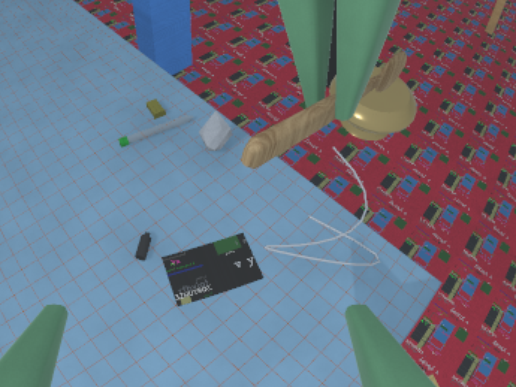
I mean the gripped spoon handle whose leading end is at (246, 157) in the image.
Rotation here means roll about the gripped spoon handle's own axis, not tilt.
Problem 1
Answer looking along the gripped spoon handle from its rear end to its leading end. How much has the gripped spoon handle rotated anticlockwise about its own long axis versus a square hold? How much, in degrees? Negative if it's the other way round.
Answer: 18
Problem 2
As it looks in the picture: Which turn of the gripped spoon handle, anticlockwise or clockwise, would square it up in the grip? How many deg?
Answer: Anticlockwise, 18°
